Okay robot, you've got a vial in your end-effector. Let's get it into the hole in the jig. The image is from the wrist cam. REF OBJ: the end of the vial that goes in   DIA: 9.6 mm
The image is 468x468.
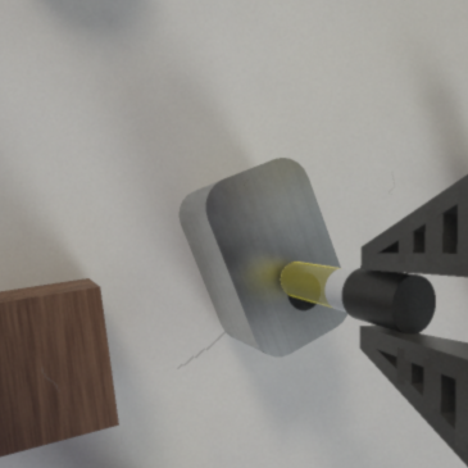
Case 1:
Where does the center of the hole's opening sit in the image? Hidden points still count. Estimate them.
(304, 291)
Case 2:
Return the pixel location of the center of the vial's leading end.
(293, 278)
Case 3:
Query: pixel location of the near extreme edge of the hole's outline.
(287, 289)
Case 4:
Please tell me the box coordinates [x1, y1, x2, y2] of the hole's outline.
[287, 272, 320, 310]
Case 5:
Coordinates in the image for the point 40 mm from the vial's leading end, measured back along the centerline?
(412, 304)
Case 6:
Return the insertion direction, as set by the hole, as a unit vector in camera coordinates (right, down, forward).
[-0.35, 0.01, 0.94]
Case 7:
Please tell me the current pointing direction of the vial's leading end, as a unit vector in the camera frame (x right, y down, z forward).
[-0.41, -0.05, 0.91]
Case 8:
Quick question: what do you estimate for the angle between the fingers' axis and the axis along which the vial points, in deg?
5.0°
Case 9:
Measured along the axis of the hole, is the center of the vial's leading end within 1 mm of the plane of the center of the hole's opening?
Yes
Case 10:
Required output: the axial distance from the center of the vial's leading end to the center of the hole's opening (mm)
0.5 mm
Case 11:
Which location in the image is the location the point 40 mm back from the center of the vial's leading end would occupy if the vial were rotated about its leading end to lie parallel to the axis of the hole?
(403, 291)
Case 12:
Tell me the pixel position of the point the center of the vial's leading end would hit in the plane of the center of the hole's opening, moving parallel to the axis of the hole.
(292, 278)
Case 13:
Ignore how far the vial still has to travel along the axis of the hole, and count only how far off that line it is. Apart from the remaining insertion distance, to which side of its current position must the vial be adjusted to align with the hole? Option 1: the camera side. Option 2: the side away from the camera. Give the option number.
2
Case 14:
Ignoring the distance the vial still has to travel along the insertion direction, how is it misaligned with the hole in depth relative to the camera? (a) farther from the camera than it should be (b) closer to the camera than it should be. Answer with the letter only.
b
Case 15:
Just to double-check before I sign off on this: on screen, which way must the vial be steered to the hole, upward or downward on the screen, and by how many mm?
Downward, 3.1 mm
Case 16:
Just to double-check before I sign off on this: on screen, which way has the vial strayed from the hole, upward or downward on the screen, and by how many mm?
Upward, 3.1 mm
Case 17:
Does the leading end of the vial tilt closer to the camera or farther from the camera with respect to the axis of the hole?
Closer
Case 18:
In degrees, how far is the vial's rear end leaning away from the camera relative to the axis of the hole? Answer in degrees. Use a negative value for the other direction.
4.0
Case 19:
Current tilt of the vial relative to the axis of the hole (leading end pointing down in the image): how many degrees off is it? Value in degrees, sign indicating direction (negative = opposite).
-3.0
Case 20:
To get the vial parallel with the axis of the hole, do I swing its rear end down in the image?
No
